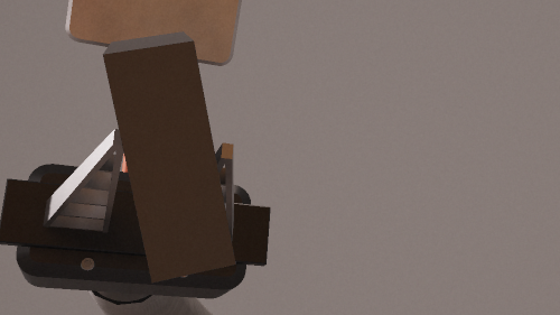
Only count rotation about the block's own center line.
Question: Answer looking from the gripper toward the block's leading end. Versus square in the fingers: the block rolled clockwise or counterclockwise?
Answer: Clockwise
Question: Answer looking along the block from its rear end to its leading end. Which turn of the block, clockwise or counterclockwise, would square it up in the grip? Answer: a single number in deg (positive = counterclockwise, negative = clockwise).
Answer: +19
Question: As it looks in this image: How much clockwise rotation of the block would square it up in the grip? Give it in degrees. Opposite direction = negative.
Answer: +19
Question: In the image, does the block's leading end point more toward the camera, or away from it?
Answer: Toward
